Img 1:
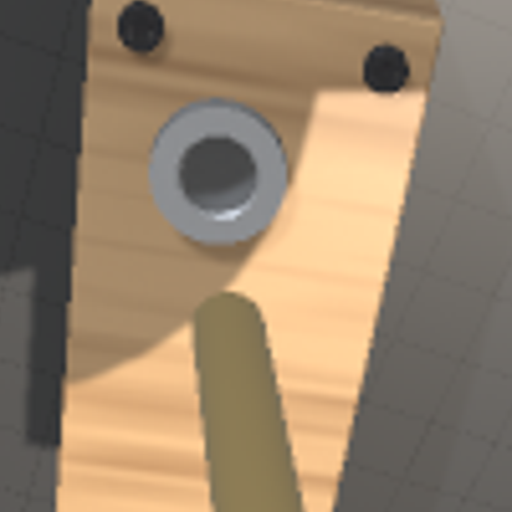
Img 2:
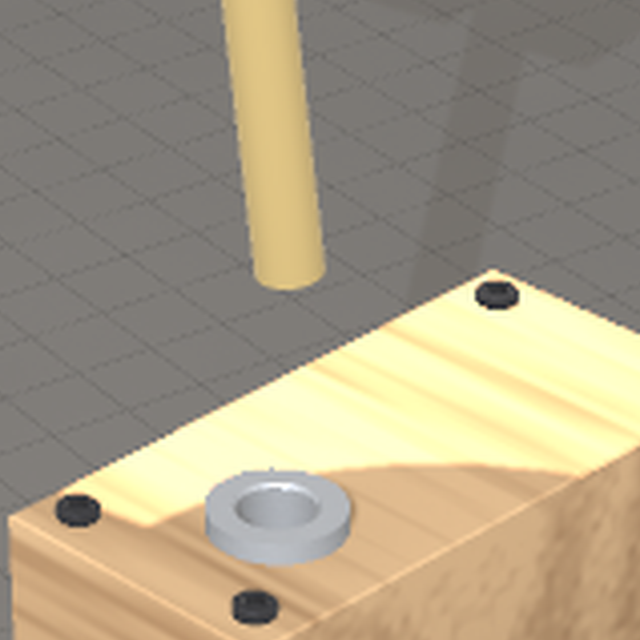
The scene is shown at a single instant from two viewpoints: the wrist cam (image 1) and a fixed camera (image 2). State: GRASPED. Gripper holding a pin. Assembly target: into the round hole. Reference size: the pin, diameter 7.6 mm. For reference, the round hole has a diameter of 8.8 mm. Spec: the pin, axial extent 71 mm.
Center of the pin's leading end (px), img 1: [228, 327]
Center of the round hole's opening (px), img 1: [218, 177]
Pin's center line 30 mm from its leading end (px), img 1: [252, 474]
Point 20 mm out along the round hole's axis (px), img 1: [217, 254]
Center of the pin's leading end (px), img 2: [290, 271]
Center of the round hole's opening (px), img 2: [276, 505]
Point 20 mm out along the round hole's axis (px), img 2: [274, 350]
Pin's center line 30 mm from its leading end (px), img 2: [261, 29]
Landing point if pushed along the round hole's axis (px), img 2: [292, 486]
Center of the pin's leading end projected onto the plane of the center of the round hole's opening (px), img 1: [227, 214]
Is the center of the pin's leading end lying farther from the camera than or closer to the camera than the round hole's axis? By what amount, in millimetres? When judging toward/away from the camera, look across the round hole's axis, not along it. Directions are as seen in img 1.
Farther, 4 mm
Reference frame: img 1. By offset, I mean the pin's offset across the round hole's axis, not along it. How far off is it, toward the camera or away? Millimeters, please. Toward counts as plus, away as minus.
-4 mm
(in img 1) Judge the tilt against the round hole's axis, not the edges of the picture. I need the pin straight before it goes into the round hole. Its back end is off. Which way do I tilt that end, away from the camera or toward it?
Away from the camera.
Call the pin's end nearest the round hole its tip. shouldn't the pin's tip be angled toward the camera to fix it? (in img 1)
yes
